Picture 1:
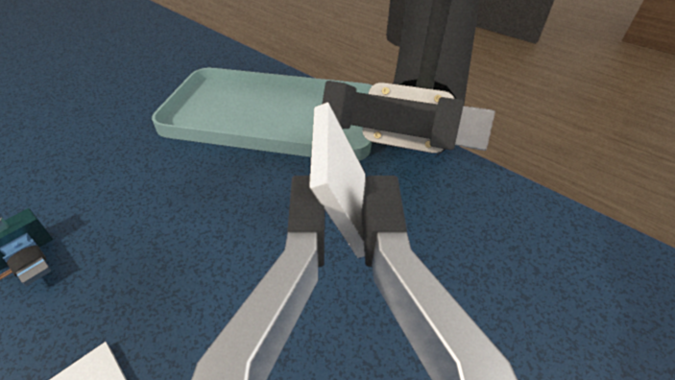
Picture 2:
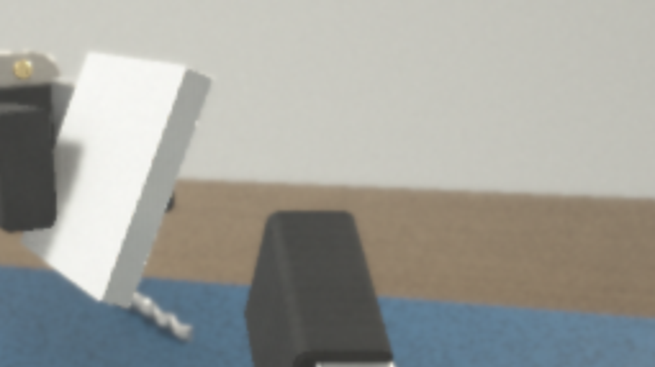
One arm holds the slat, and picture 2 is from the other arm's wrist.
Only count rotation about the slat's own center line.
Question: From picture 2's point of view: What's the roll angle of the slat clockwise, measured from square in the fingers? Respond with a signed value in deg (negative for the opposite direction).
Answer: 24

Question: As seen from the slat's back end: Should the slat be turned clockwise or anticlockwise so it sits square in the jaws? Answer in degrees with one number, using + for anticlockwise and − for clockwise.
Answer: -24

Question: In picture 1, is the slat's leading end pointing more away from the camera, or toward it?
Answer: Away

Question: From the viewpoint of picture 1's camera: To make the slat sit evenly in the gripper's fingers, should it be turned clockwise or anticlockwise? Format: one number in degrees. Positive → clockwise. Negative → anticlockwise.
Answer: 24
